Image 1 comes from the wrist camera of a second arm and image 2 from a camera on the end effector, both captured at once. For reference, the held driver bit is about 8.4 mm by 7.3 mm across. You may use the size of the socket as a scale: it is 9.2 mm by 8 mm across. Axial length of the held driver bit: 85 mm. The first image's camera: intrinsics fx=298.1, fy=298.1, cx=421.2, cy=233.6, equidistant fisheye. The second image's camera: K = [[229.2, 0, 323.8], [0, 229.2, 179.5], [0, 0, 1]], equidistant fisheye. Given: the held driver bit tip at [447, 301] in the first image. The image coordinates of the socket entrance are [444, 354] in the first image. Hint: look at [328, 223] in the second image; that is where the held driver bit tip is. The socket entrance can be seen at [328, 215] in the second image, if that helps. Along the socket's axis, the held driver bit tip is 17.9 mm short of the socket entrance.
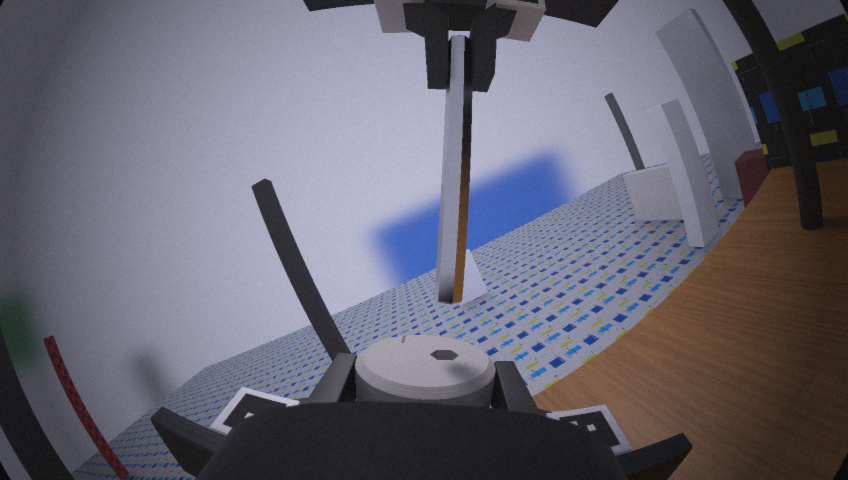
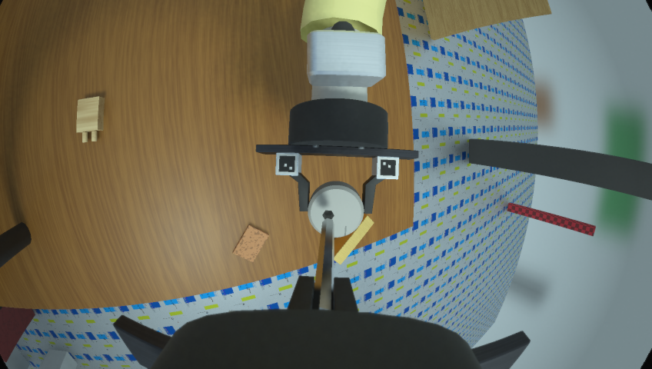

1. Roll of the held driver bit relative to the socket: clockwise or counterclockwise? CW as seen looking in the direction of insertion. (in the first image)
Clockwise
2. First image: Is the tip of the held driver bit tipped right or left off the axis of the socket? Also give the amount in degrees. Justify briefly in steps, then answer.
Tip at [447, 301]
50 mm back along its center line: [457, 133]
If it were straight, that would be at [454, 133]
The difference has a component of 3.0 px right
At about 3.33 px/mm, that's 3.0 / 3.33 = 0.9 mm
Its back end leans asin(0.9 / 50) = 1° that way, so its tip points left
=> Left, 1 deg
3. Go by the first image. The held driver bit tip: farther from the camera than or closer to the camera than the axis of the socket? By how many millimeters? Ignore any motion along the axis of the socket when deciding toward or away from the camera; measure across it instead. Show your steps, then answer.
The first image: tip at [447, 301], socket at [444, 354]
The second image: tip at [328, 223], socket at [328, 215]
Let g be the gap along the axis, d the offset away from the first image's camera, and s the offset to the right in the first image
s ≈ 0.0 mm
In the first image it looks 15.9 mm out along the axis: 0.91 g + 0.4 d = 15.9
In the second image it looks 5.4 mm out along the axis: 0.37 g + 0.92 d - 0.08 s = 5.4
Solving: g = 18.1 mm, d = -1.4 mm
=> Closer, 1.4 mm
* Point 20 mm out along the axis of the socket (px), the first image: [448, 293]
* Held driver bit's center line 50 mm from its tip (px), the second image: [325, 264]
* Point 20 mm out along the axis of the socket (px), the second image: [328, 226]
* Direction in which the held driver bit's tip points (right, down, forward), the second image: [0.04, -0.22, 0.97]
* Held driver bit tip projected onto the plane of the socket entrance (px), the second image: [328, 213]
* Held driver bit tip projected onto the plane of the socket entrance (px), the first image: [444, 356]
